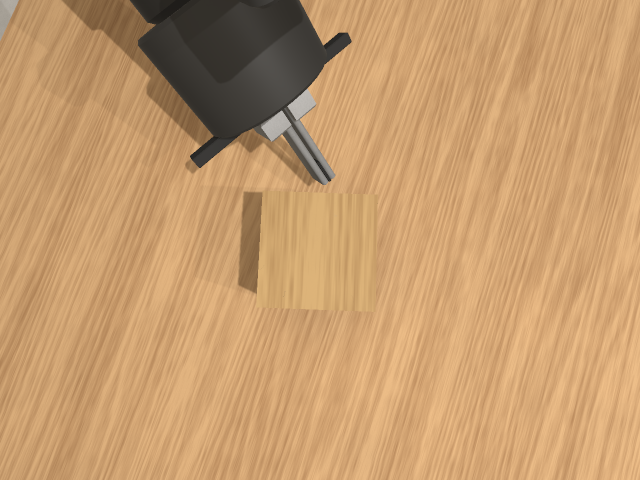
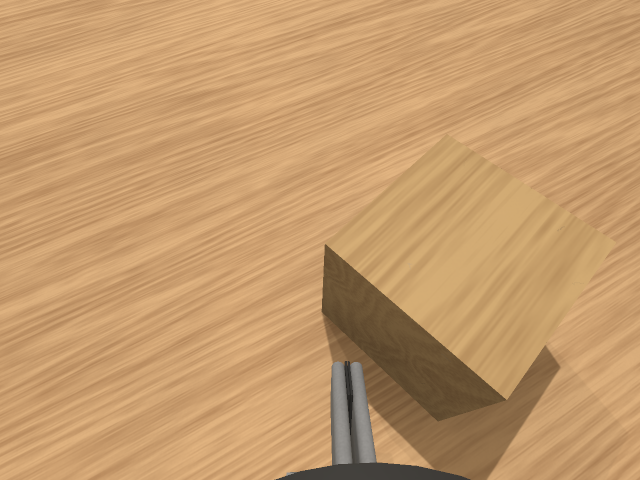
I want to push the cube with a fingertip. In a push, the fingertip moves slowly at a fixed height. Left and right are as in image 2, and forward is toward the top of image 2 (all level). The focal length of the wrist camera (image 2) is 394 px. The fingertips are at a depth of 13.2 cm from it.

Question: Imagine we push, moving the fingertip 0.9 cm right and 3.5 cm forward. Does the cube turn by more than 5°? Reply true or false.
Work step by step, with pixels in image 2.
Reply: The push goes from (345, 384) to (367, 288).
In image 2, it goes mostly up.
The center of mass is at (442, 283). Projected to the push's height, it's at (438, 288).
The push's line passes left of the center of mass.
Pushing up, left of the center of mass, turns it clockwise.
Answer: true

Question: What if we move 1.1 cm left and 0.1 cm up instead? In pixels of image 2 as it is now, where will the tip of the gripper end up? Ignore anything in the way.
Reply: (314, 384)

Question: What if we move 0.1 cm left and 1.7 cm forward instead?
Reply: (340, 335)

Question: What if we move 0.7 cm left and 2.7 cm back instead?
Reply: (324, 478)

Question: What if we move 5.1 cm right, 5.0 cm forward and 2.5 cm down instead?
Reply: (450, 277)

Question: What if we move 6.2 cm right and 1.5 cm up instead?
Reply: (553, 376)
